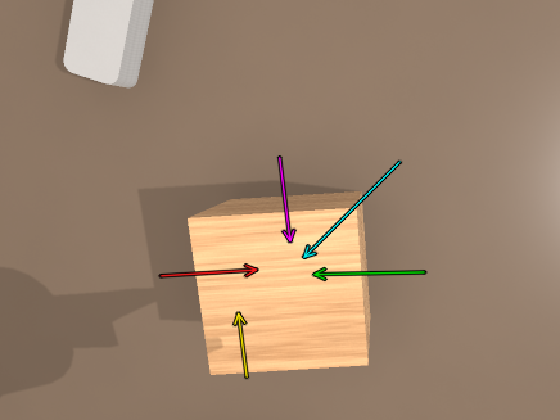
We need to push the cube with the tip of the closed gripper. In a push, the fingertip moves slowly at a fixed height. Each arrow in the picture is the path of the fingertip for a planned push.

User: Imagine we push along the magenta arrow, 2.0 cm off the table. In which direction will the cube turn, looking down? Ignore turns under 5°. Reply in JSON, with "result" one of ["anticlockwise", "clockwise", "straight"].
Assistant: {"result": "straight"}
